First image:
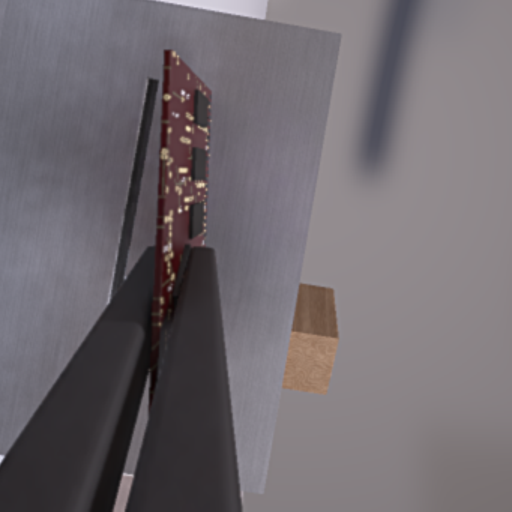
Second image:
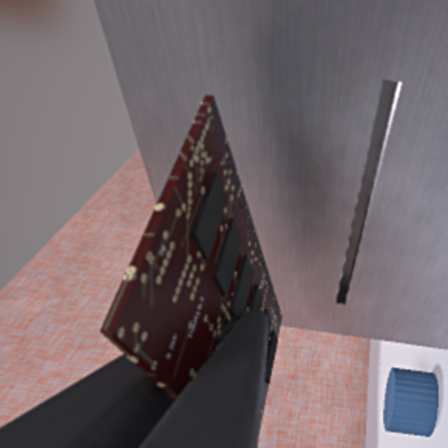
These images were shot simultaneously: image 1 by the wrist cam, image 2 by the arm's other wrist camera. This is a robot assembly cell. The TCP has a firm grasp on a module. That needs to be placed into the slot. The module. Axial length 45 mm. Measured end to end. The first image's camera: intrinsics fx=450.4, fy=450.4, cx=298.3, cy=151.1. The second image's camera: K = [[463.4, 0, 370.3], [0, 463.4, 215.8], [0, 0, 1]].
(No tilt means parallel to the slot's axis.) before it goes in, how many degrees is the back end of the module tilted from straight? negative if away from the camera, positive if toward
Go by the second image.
-2.1°

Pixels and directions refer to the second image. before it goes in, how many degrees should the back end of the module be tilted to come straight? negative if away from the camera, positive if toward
+2.1°

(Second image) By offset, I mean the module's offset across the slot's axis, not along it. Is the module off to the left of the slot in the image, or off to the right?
It's off to the left.

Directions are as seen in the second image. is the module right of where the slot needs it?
no

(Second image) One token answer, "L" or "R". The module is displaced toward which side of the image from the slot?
L

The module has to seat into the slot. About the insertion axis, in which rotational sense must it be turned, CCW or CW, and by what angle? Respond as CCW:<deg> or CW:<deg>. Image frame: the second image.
CW:8.0

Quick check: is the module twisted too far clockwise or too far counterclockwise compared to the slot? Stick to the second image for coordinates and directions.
counterclockwise
